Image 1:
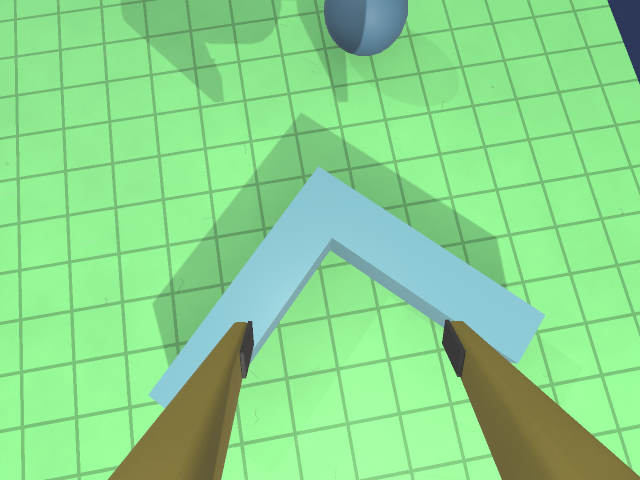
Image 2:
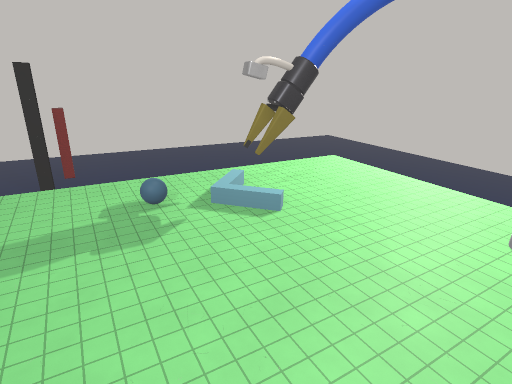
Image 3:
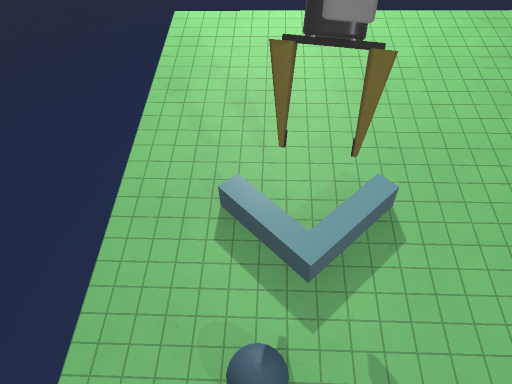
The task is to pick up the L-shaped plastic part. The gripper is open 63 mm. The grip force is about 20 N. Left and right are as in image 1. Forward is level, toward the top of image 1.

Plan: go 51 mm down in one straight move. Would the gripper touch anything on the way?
No.
